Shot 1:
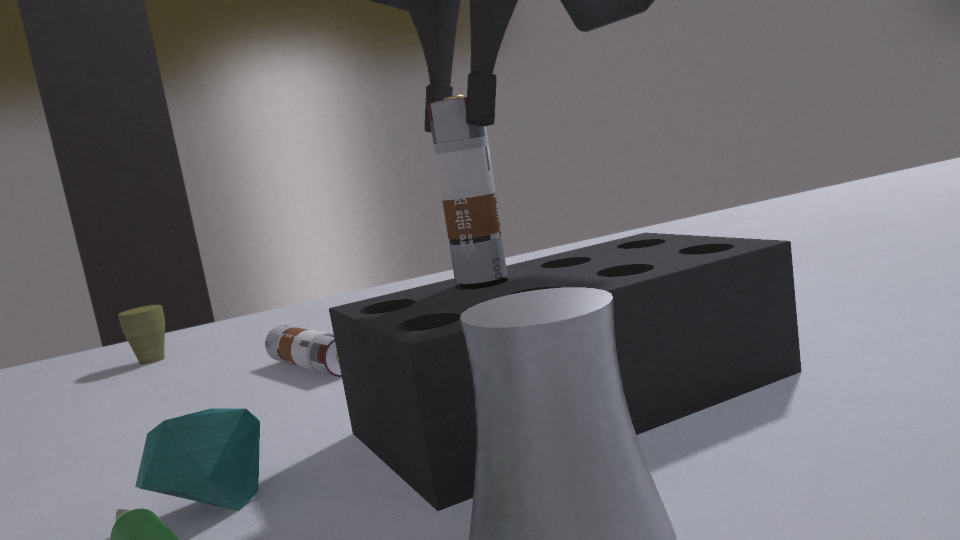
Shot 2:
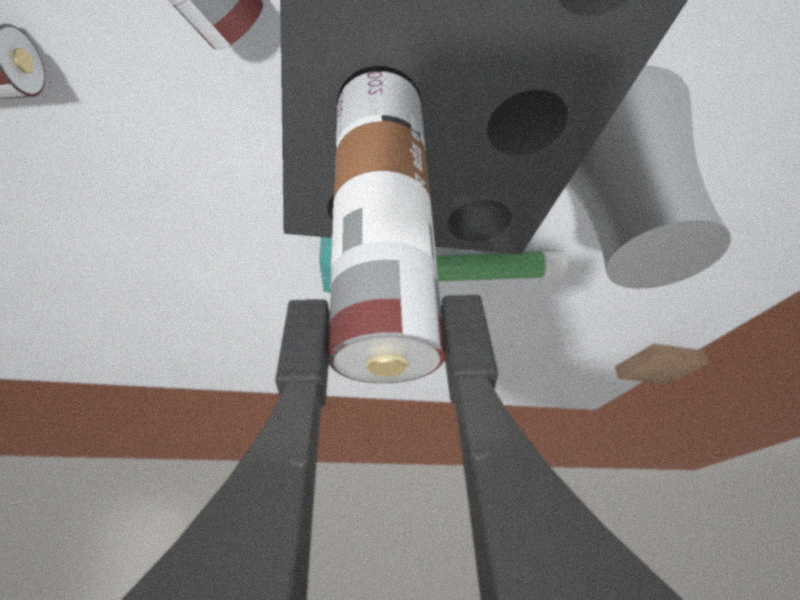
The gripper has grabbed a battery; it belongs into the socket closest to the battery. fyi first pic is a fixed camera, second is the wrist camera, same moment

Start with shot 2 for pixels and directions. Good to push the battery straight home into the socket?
Yes. It's lined up and straight, so slide it straight in.
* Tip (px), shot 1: [481, 278]
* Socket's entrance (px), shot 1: [481, 283]
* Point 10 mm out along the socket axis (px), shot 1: [477, 258]
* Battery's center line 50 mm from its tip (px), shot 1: [462, 152]
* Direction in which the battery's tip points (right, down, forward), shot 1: [0.15, 0.98, 0.17]
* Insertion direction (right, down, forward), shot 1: [0.15, 0.97, 0.17]
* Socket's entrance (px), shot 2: [379, 104]
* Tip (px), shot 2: [379, 108]
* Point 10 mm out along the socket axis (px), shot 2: [380, 131]
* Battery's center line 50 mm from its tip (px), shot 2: [384, 270]
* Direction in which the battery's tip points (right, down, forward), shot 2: [-0.04, -0.85, 0.53]
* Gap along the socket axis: 1.8 mm
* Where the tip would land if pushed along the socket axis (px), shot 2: [379, 104]
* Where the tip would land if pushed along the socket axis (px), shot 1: [481, 283]
